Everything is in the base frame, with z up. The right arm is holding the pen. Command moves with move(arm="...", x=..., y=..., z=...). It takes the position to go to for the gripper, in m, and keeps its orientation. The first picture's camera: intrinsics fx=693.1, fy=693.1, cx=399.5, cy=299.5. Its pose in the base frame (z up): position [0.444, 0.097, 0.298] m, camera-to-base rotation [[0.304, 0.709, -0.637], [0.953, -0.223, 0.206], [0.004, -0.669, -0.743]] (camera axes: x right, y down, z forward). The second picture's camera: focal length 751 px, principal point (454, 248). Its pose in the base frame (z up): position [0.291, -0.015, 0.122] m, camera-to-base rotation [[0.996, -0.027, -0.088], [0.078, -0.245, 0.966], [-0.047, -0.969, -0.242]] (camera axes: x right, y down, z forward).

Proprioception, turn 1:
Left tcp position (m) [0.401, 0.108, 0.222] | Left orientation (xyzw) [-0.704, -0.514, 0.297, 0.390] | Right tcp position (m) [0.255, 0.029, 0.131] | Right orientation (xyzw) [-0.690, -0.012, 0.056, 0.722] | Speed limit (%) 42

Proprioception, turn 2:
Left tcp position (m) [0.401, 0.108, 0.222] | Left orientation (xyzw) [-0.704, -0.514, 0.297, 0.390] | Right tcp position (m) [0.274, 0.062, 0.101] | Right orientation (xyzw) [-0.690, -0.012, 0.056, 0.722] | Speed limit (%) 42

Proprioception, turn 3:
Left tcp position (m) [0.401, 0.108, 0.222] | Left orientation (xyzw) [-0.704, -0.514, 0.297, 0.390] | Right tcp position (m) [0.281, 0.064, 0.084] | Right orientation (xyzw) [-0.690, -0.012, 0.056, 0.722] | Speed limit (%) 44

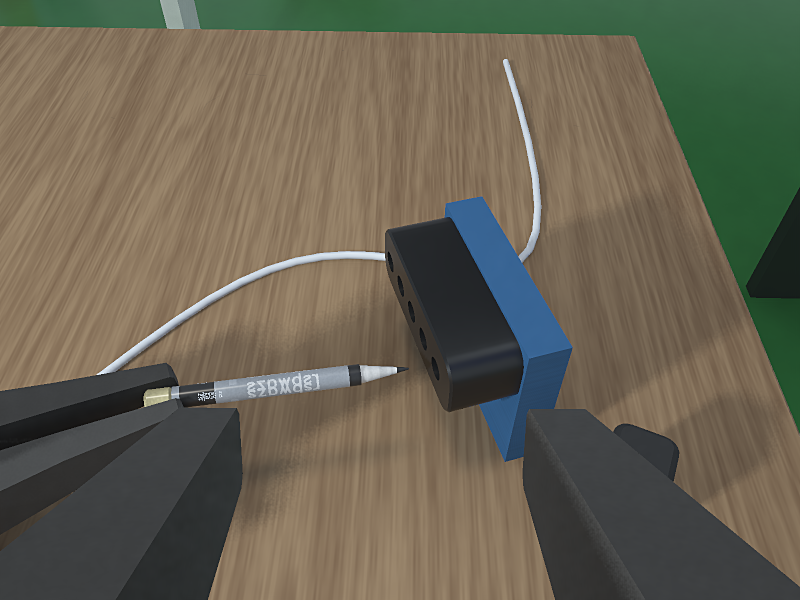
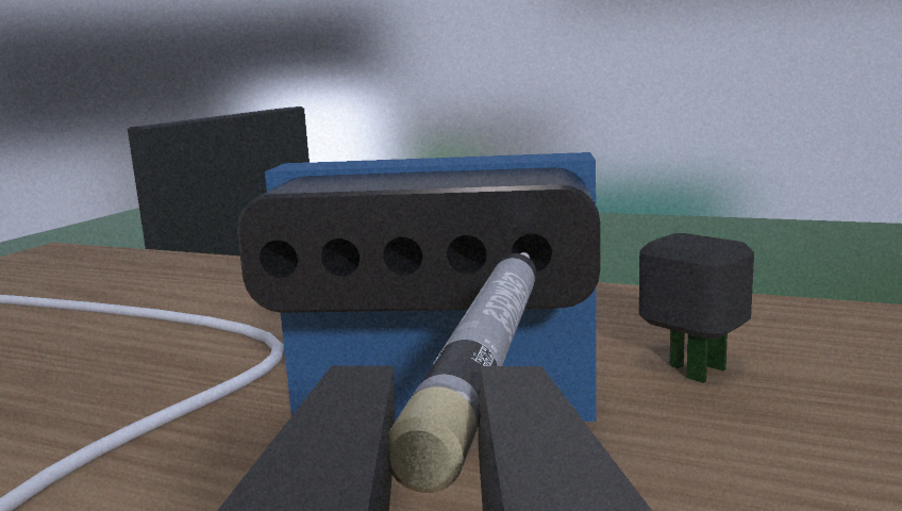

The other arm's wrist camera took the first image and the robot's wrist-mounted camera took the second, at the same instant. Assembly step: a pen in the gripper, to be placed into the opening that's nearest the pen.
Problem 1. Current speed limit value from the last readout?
44%
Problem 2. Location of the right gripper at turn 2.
[0.274, 0.062, 0.101]
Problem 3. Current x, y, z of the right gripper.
[0.281, 0.064, 0.084]
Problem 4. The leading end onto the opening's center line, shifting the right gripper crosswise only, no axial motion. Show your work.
Now at [0.281, 0.064, 0.084]
Move by [0.001, 0.000, -0.003]
x: 0.281 + 0.001 = 0.282
y: 0.064 + 0.000 = 0.064
z: 0.084 - 0.003 = 0.081
Answer: move(arm="right", x=0.282, y=0.064, z=0.081)
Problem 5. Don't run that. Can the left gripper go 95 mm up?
move(arm="left", x=0.401, y=0.108, z=0.317)
